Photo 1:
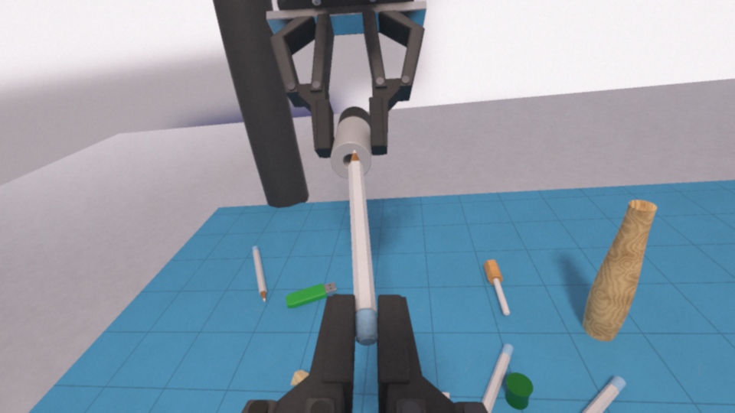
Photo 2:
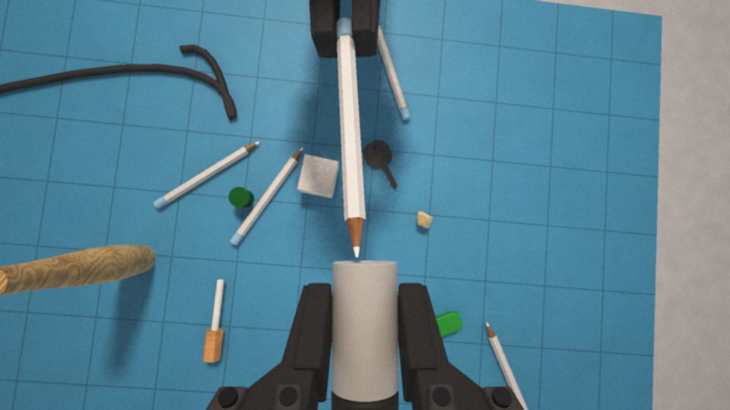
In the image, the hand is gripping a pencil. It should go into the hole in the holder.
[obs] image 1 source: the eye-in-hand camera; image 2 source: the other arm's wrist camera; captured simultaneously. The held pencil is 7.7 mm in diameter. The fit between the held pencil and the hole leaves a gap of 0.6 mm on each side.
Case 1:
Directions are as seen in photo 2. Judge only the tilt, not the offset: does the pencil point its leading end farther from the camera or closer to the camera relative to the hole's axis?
Closer

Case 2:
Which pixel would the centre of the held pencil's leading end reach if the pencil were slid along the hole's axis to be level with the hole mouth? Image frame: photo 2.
[356, 263]

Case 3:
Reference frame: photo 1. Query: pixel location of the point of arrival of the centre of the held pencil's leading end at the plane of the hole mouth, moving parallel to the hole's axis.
[354, 149]

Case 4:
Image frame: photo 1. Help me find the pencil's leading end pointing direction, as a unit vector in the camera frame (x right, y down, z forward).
[-0.07, -0.72, 0.70]

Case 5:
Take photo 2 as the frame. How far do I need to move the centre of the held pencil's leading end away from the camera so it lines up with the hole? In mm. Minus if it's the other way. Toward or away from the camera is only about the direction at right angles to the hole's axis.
8

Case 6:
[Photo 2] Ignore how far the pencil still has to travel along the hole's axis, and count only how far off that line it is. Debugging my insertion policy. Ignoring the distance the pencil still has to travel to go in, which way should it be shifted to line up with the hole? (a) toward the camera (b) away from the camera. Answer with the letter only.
b

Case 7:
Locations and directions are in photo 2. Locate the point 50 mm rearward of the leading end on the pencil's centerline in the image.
[350, 131]

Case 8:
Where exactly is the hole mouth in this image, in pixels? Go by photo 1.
[350, 161]

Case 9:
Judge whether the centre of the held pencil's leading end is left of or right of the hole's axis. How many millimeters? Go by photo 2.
Left, 3 mm

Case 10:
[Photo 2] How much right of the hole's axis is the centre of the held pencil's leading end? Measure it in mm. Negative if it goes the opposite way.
-3

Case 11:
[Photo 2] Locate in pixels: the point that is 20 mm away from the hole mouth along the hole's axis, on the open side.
[364, 208]

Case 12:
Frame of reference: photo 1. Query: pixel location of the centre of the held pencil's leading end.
[354, 150]

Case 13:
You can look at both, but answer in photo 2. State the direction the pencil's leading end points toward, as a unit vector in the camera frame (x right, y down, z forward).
[0.06, 0.94, -0.33]

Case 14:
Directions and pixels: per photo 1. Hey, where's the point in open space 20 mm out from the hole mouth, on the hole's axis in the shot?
[349, 178]

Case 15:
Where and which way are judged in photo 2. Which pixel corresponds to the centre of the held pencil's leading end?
[356, 257]

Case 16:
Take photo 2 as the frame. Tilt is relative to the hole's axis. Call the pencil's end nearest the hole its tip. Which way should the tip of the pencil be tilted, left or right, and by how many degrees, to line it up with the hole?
Left, 3 degrees

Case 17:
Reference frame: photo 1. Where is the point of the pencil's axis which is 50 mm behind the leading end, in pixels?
[359, 216]

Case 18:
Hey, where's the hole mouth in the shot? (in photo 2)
[364, 261]
